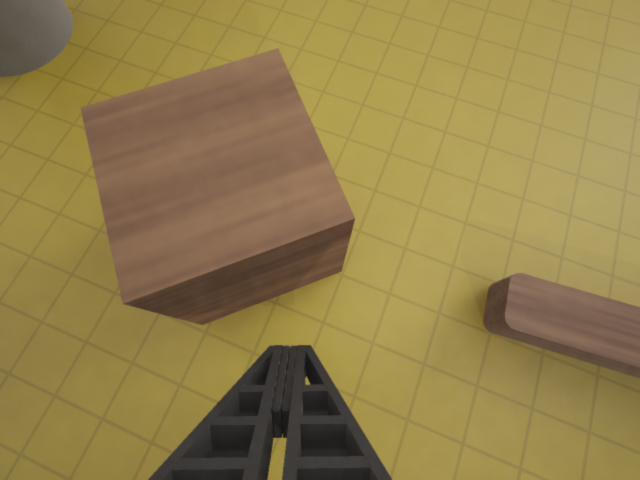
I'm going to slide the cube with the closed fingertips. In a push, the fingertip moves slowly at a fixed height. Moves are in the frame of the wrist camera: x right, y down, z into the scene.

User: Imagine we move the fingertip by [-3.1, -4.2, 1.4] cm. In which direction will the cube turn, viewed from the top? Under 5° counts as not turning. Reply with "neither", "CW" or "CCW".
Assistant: CW
